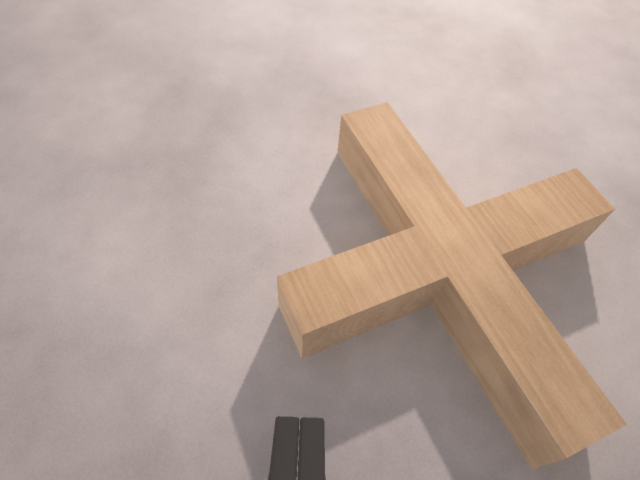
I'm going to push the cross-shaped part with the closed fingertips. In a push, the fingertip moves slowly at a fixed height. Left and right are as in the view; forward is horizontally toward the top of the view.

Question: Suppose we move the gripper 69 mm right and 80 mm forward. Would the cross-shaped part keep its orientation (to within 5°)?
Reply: Yes

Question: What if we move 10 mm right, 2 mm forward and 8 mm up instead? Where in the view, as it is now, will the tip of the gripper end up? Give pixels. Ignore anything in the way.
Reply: (334, 411)

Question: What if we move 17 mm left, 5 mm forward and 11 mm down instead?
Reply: (247, 417)
